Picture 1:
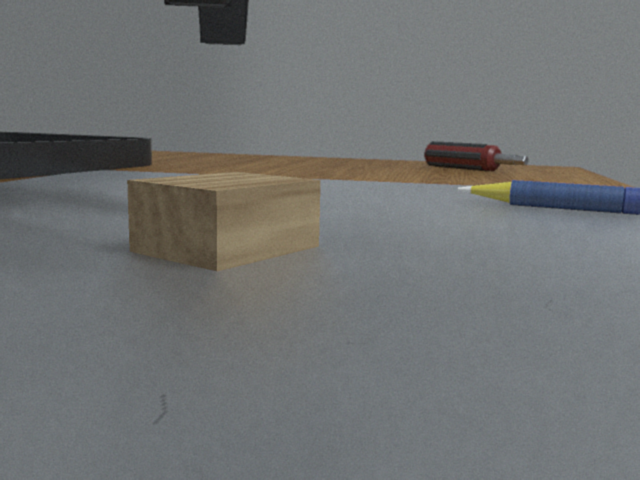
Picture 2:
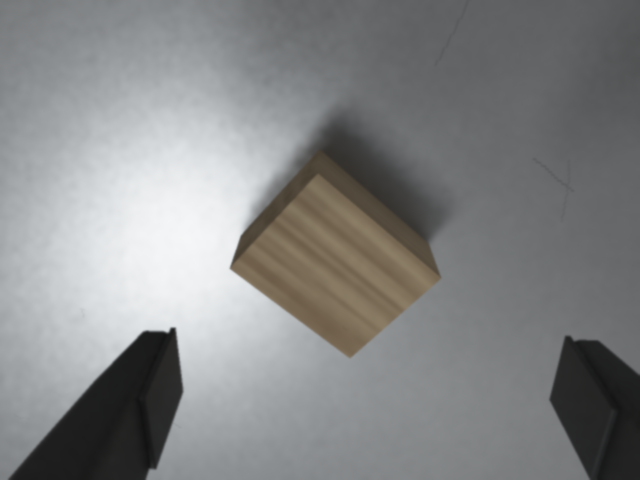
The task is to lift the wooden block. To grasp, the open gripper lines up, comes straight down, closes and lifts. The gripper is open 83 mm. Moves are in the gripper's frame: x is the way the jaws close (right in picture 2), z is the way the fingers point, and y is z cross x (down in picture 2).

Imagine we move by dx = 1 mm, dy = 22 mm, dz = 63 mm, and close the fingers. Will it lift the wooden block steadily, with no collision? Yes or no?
No

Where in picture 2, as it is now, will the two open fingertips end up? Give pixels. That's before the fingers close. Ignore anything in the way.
(233, 293) and (477, 299)

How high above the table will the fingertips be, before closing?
10 mm
